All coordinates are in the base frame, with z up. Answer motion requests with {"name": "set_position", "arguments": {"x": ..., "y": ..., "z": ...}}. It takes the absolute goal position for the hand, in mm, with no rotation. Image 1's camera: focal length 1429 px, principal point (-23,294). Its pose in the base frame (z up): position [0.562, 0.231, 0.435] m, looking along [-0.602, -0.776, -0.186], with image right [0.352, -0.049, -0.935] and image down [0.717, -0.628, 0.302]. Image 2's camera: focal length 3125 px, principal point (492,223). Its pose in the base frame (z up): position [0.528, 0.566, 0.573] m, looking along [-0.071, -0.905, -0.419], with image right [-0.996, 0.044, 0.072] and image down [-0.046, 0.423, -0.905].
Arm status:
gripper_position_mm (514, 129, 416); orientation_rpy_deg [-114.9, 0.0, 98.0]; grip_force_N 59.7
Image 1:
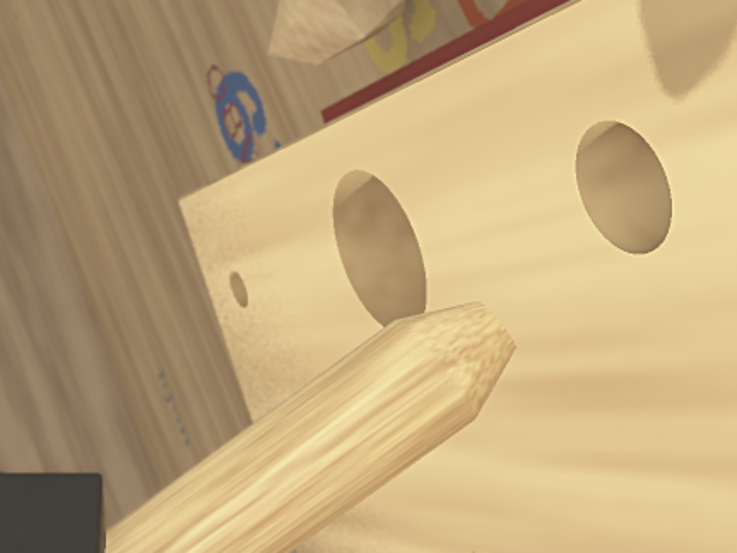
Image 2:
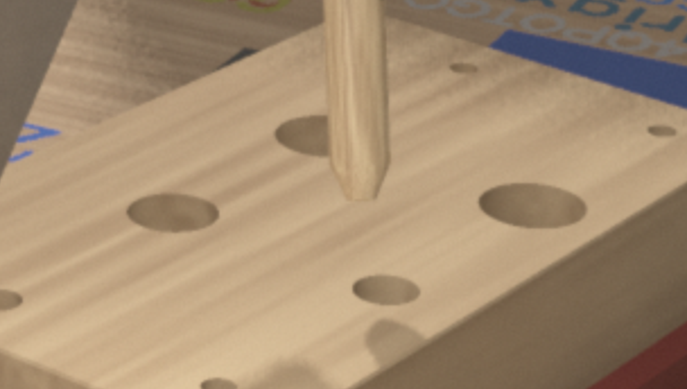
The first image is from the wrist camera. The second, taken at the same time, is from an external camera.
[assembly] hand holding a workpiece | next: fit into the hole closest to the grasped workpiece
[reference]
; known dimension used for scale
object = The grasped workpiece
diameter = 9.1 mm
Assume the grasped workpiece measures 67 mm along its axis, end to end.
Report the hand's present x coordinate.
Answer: 514

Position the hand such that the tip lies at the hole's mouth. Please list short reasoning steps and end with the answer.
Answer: Now at (514, 129, 416)
Move by (-4, 5, -12)
x: 514 - 4 = 510
y: 129 + 5 = 134
z: 416 - 12 = 404
Final answer: {"name": "set_position", "arguments": {"x": 510, "y": 134, "z": 404}}

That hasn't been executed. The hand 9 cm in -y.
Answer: {"name": "set_position", "arguments": {"x": 514, "y": 39, "z": 416}}

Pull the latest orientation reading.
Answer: [-114.9, 0.0, 98.0]
